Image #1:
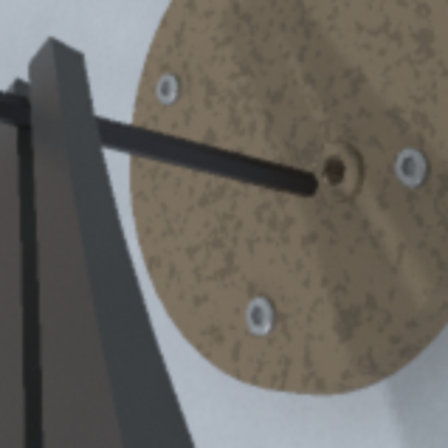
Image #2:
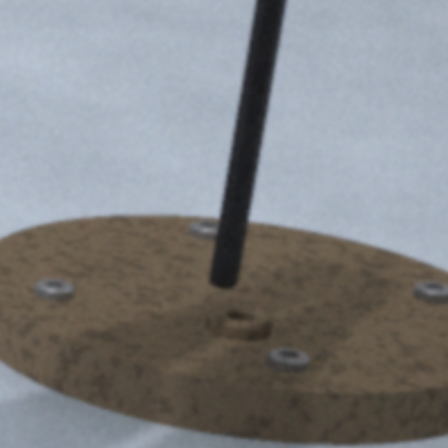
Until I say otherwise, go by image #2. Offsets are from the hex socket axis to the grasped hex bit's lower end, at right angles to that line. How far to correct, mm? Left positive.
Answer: -2.4 mm
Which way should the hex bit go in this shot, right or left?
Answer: It should go right.
